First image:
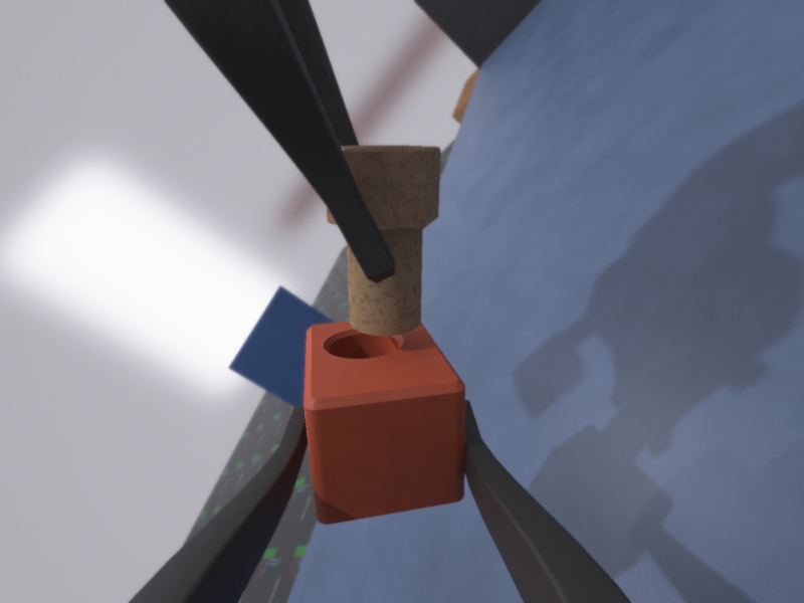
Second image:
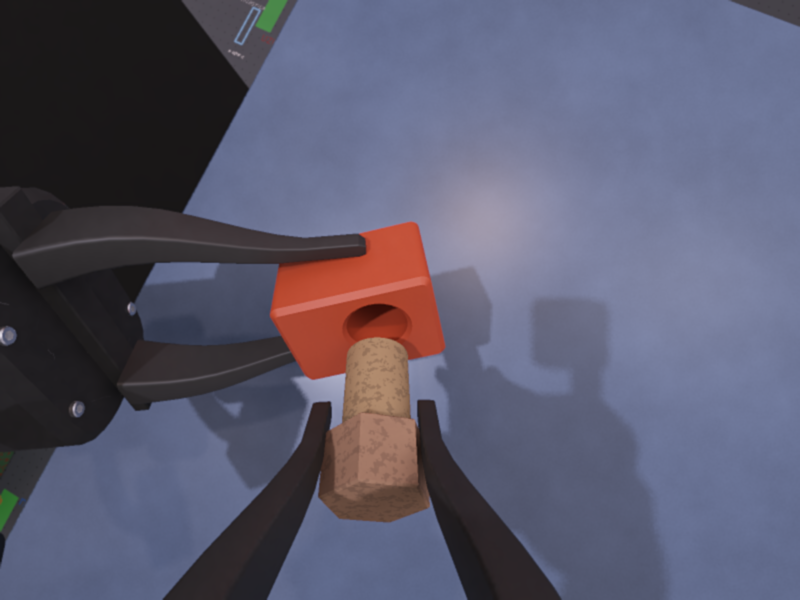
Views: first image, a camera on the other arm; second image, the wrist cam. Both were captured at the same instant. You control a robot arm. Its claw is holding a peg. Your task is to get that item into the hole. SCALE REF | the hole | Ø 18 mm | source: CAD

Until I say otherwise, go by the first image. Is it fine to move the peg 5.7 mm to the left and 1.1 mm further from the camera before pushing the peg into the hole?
No. Swing the peg's tail end 4° further from the camera, pivoting on its tip. Then make that move, and guide it straight in.

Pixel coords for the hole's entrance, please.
[363, 341]

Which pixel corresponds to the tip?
[385, 320]

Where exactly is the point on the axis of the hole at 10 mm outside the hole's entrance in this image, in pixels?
[361, 304]

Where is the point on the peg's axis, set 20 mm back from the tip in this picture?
[384, 242]

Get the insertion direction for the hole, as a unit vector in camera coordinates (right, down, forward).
[0.03, 0.96, 0.29]

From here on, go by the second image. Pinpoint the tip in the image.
[377, 357]

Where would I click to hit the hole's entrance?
[377, 329]

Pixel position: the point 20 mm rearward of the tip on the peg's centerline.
[376, 419]

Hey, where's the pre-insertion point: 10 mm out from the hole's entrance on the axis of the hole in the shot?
[379, 355]

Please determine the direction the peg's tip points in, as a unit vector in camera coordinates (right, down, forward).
[-0.03, -0.70, 0.71]

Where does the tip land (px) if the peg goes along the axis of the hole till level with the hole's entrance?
[376, 342]

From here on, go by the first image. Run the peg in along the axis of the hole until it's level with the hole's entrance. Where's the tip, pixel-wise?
[386, 342]

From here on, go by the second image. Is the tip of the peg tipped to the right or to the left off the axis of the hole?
right

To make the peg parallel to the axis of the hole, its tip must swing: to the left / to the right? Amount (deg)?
4° left
